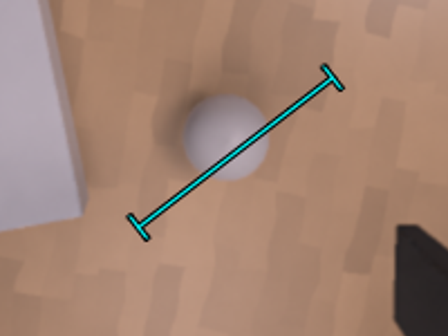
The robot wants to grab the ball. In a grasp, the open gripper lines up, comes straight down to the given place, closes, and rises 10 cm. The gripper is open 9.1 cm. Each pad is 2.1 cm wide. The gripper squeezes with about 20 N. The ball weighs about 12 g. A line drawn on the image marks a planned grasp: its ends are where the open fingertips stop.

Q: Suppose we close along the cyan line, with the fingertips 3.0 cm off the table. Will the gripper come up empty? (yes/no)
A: yes
